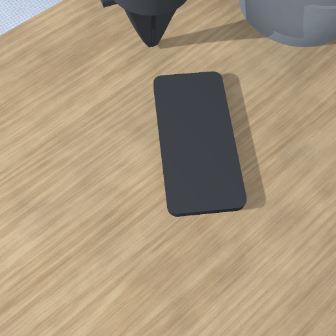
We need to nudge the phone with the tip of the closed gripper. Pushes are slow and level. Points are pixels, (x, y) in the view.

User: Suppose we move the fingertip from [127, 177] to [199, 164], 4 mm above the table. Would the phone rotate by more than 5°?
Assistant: Yes.
